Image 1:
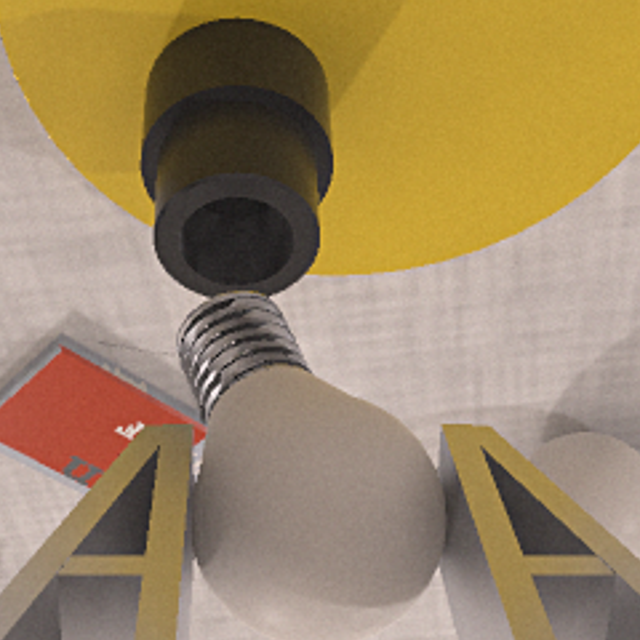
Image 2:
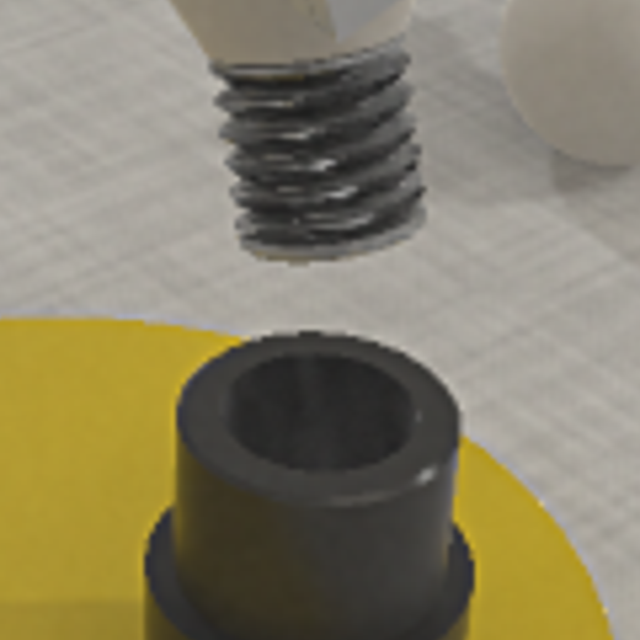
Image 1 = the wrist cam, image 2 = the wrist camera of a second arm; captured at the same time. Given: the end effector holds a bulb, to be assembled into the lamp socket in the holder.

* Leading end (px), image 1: (227, 331)
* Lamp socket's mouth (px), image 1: (236, 242)
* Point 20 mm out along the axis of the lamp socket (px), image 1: (236, 374)
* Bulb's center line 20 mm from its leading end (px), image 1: (293, 470)
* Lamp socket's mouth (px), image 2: (319, 410)
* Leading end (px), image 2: (333, 233)
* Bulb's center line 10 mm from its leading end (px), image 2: (310, 71)
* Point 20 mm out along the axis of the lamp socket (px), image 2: (336, 142)
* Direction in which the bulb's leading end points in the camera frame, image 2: [0.13, 0.91, 0.40]
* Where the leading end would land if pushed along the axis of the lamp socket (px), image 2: (321, 420)
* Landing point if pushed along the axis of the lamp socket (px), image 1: (228, 240)

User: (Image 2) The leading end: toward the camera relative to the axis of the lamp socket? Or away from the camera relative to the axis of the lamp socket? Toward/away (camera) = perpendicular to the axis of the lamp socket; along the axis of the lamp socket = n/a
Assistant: Toward

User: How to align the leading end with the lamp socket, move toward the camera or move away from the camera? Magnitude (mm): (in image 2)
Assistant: 1.0 mm away

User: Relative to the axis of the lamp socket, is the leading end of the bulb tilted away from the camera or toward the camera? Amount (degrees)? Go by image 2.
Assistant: 15 deg toward

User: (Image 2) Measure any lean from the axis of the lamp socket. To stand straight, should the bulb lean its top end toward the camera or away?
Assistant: toward

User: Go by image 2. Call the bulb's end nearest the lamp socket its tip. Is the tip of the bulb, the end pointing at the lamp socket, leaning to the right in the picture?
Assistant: Yes
